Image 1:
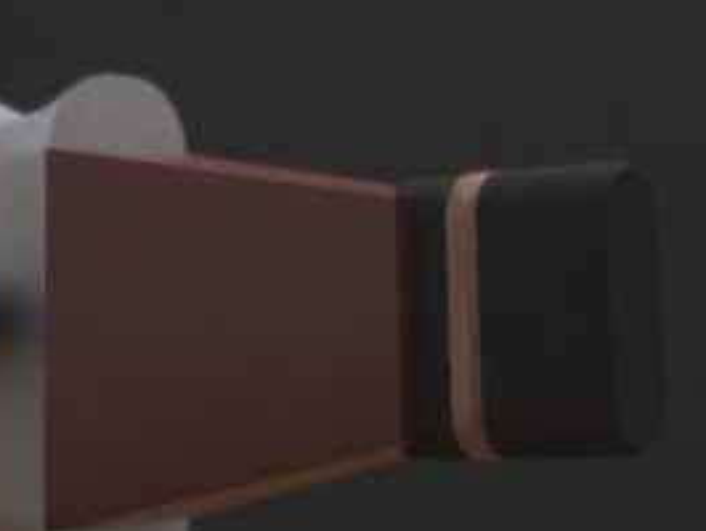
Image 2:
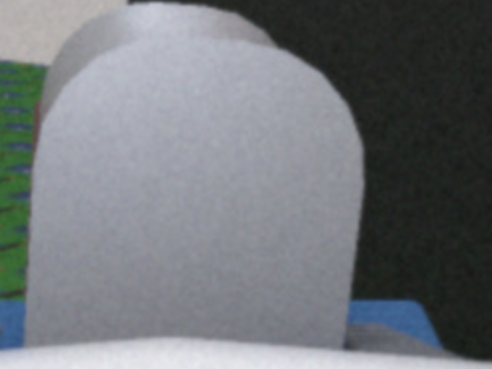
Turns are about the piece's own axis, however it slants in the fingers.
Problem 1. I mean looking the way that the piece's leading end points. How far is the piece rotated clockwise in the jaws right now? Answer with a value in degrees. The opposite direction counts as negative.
4.7
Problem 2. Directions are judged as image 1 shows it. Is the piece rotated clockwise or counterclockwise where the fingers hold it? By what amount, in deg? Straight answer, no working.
counterclockwise, 4.7°
